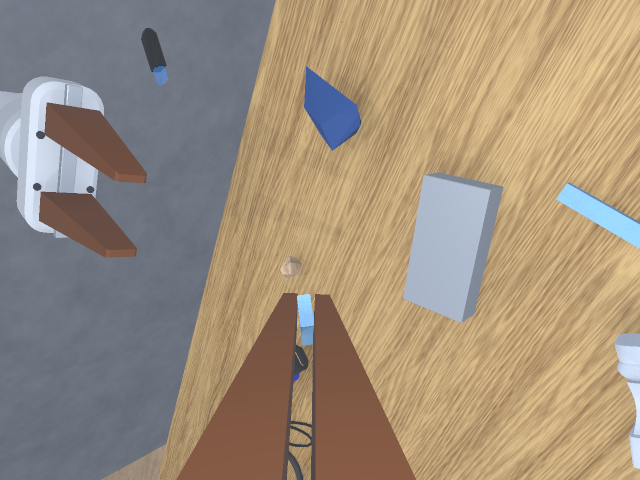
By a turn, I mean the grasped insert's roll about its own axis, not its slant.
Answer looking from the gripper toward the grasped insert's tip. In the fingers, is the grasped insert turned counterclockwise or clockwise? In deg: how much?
10° counterclockwise
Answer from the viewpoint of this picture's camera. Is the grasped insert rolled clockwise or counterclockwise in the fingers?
Counterclockwise
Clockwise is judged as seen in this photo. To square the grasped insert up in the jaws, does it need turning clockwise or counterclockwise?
Clockwise
